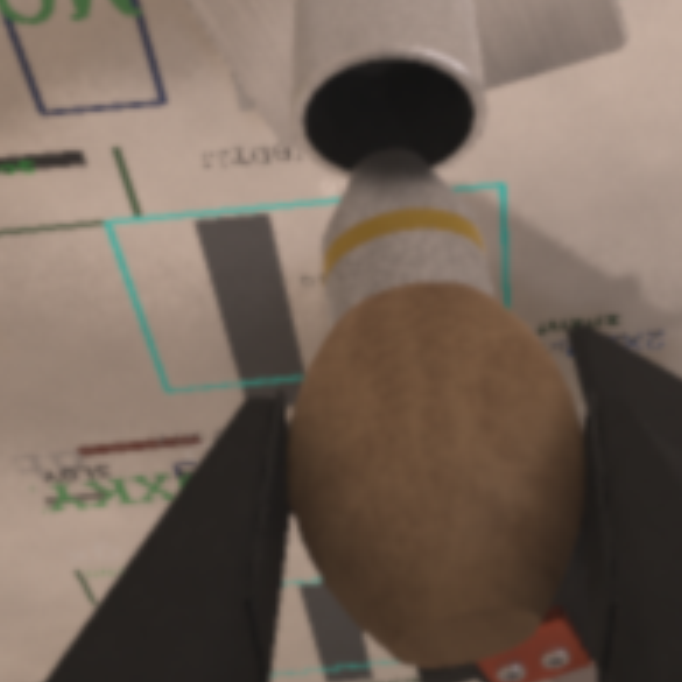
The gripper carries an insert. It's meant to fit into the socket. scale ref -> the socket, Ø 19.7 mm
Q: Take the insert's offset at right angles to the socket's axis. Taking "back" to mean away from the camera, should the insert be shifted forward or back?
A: forward

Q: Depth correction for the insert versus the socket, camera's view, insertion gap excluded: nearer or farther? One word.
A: nearer

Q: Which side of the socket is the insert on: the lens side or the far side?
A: the far side

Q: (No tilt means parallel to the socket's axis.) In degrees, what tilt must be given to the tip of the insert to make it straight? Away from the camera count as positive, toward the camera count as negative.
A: +4°

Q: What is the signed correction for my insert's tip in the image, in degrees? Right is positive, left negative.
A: 5°

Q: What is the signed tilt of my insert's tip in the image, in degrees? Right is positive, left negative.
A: -5°
